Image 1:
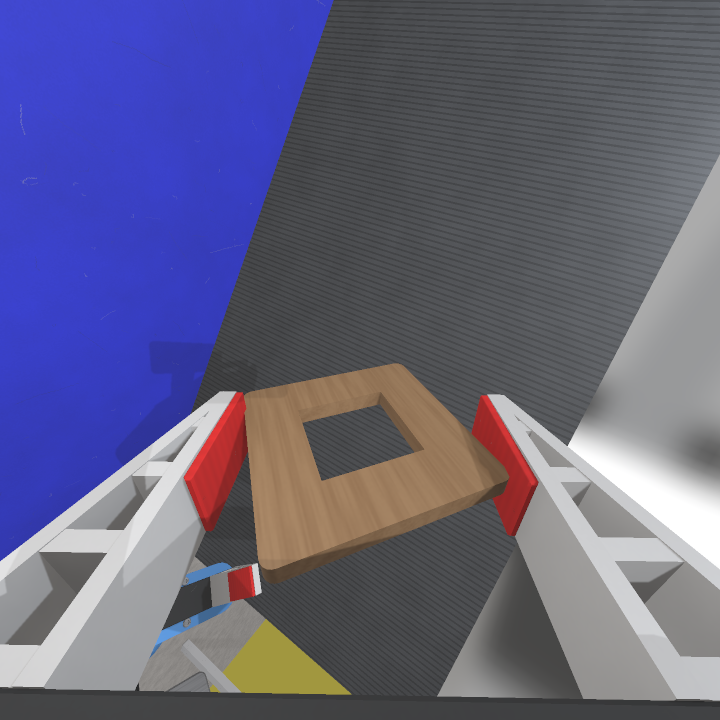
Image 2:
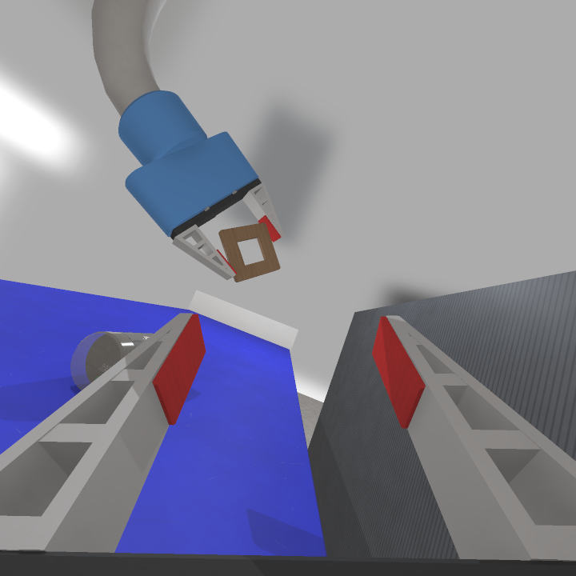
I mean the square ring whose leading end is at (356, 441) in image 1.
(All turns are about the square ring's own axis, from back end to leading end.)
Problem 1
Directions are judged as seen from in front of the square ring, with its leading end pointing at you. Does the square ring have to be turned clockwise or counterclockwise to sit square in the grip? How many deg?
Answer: Counterclockwise, 22°
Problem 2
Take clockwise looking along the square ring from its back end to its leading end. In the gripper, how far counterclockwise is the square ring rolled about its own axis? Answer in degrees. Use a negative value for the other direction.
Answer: 22
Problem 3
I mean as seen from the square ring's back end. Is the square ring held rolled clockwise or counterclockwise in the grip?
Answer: Counterclockwise
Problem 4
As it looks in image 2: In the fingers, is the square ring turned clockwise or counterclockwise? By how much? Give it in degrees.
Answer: Clockwise, 22°
